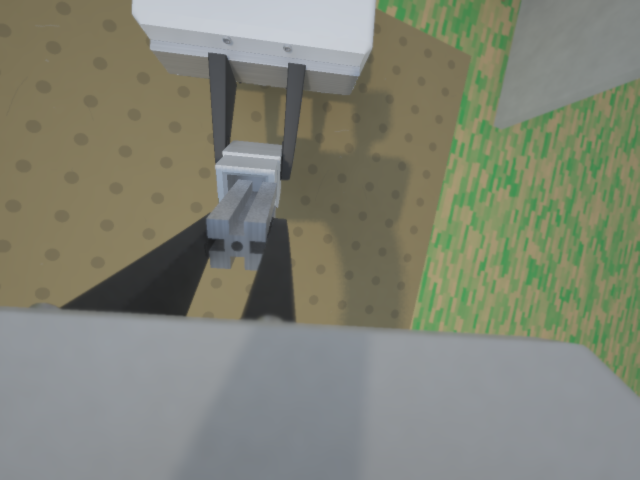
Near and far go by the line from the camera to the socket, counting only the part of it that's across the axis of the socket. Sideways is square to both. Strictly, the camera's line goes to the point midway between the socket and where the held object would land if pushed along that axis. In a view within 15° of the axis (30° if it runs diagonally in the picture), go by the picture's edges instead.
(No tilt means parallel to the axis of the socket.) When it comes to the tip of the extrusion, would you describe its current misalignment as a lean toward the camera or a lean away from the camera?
Away
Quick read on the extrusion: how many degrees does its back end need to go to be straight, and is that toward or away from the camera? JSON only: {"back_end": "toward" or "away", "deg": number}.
{"back_end": "away", "deg": 4}
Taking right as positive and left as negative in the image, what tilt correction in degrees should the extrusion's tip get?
-2°
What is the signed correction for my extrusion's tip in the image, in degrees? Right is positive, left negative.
-2°
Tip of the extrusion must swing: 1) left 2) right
1
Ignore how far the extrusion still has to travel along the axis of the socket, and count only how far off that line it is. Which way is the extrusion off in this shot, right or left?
It's off to the right.
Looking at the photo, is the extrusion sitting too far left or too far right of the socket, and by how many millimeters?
Too far right, 6.5 mm
